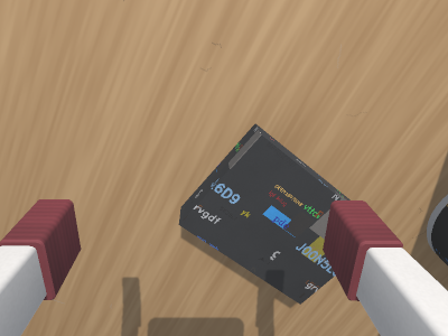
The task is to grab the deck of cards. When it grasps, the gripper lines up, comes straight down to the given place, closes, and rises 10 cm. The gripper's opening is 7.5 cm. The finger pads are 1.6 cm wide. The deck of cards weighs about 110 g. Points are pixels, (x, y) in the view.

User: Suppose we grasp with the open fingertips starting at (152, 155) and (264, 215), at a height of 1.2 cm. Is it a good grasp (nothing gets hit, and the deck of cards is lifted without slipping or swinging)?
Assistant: No.
